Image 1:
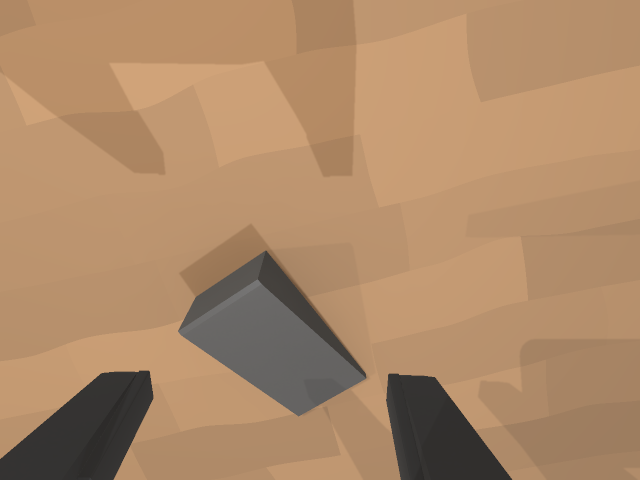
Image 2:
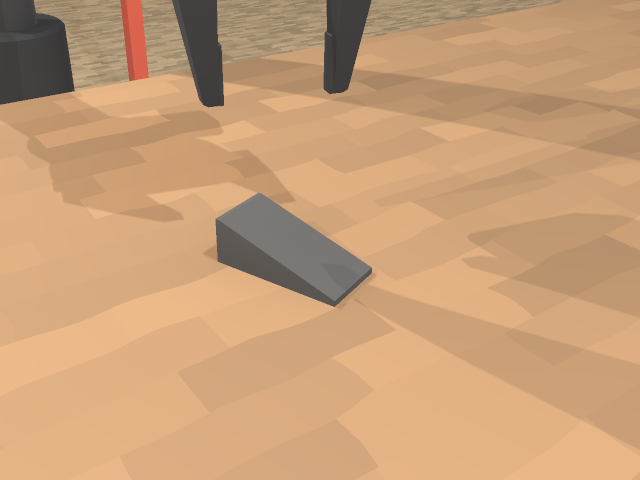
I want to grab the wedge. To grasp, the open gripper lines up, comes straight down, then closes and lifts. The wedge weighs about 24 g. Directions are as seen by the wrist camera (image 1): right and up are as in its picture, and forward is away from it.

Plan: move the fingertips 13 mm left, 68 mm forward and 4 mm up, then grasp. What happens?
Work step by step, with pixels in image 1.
Open fingertips: (185, 312) and (323, 314)
Their height above the table: 5 mm
Way in: clear.
The fingers overlap it by 18 mm from their tips.
Width at the pads: 39 mm
Once gripped, the pads press on it about 20° from head-on.
Weight: about 24 g
Center of mass: (268, 333), 9 mm horizontally from the middle of where it's gripped
The pads can hold that.
Answer: It's held firmly, and lifts cleanly.

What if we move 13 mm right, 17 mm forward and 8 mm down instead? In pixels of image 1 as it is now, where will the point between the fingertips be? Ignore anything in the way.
(331, 393)

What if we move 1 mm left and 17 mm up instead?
(264, 301)

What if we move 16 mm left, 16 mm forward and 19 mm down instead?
(209, 444)
